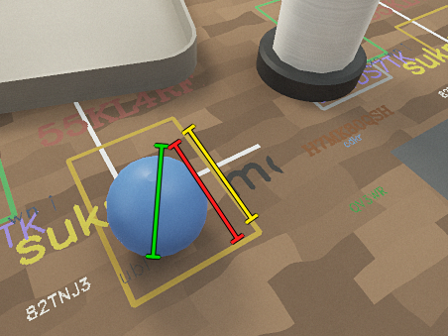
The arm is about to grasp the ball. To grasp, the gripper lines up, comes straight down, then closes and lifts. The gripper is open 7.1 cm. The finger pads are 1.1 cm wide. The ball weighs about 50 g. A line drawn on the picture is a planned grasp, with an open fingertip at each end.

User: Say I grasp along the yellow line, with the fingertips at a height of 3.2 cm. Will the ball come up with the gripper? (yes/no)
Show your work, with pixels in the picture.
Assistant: Open fingertips: (188, 129) and (251, 218)
Way in: clear.
Between the pads: nothing. They close 0.7 cm to the side of it.
Answer: no
